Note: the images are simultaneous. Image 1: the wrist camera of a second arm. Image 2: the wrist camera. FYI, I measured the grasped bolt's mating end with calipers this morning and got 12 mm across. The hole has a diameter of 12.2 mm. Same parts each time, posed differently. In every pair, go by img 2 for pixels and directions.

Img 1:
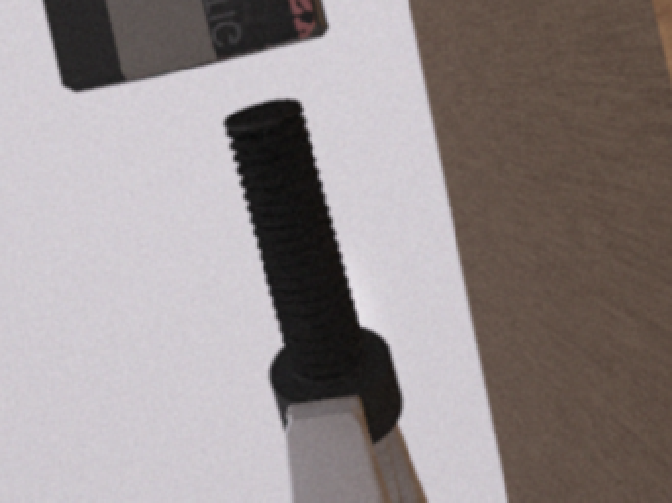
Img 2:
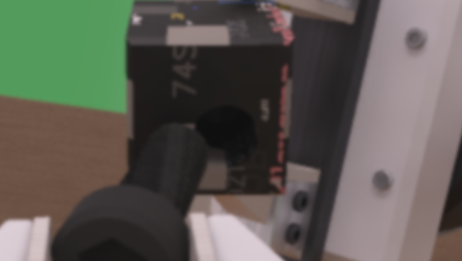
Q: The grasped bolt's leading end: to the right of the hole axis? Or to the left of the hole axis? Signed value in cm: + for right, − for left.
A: -0.90
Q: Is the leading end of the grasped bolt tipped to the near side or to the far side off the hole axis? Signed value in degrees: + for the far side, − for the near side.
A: +1
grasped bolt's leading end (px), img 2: [177, 154]

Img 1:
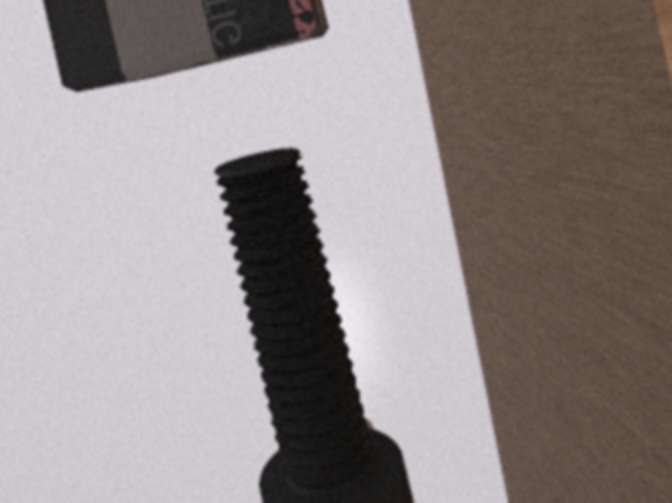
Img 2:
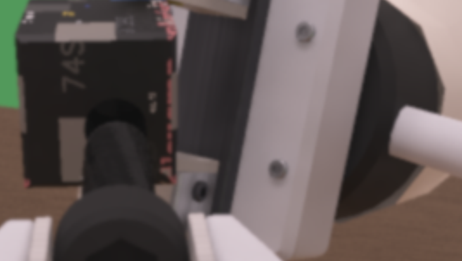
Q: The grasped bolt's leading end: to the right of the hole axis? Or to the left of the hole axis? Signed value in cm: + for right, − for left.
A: +0.01
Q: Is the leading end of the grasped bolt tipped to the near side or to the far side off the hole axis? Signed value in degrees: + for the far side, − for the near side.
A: 0
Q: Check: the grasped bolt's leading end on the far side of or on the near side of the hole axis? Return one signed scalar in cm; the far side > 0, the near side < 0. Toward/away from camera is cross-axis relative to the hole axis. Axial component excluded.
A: -0.01
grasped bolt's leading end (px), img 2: [116, 152]

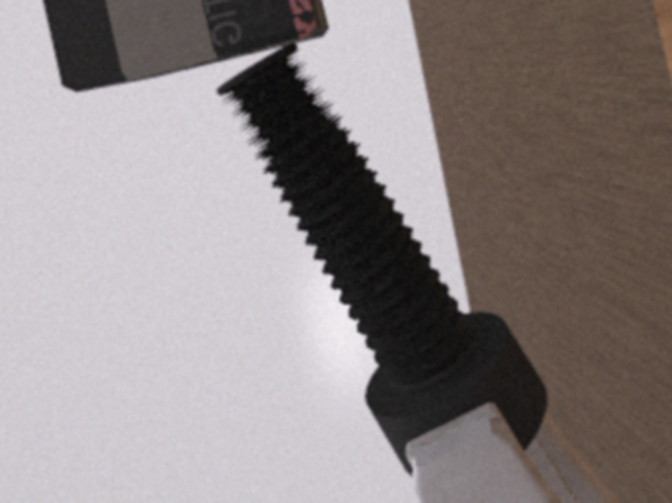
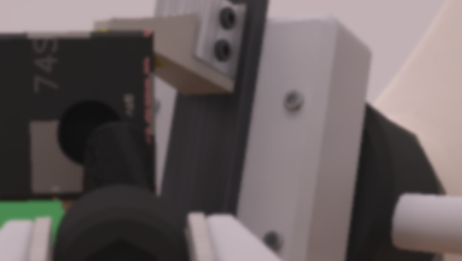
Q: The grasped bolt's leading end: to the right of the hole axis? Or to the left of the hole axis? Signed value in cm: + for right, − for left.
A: +0.49
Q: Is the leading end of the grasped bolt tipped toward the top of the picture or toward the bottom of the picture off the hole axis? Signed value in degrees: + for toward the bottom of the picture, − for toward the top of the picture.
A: -18
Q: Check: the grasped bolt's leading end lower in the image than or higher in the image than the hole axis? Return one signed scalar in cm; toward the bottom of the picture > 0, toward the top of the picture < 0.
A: +0.33
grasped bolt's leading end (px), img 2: [117, 152]

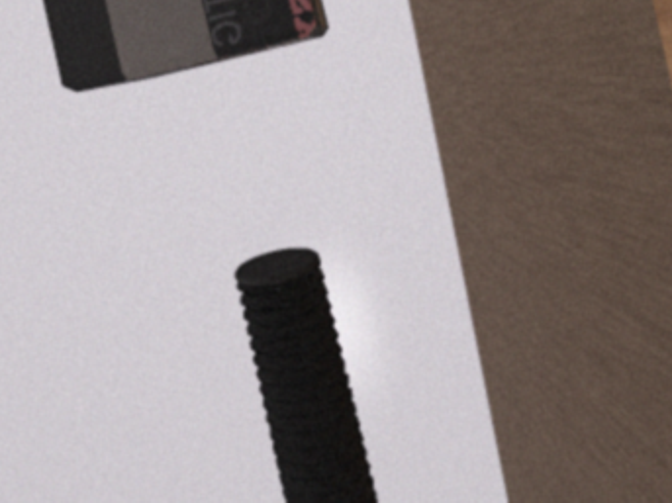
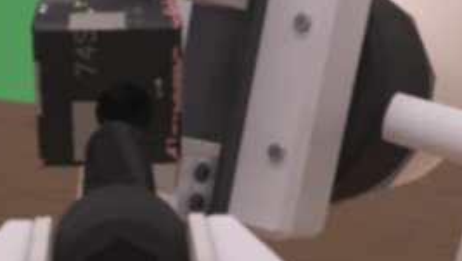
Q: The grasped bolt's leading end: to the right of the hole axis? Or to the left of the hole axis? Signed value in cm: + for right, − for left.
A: -0.18
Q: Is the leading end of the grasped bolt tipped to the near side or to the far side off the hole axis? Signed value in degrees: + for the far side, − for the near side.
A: 0
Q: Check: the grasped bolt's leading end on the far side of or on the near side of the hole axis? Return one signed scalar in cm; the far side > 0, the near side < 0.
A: -0.12
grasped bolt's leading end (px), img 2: [117, 152]

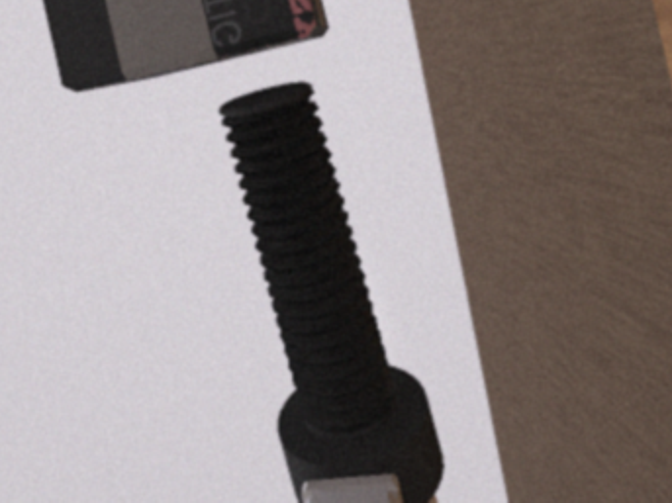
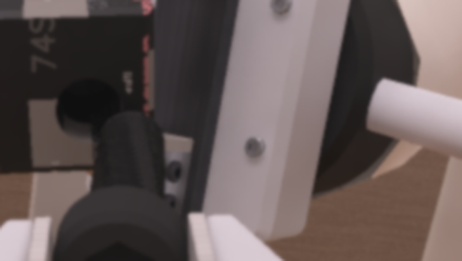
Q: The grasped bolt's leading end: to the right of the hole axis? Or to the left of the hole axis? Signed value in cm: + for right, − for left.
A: +0.67
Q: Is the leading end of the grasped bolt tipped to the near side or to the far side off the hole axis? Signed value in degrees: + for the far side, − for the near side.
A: 0
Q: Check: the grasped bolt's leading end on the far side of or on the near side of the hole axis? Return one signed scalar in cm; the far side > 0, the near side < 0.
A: +0.50
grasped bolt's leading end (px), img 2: [131, 141]
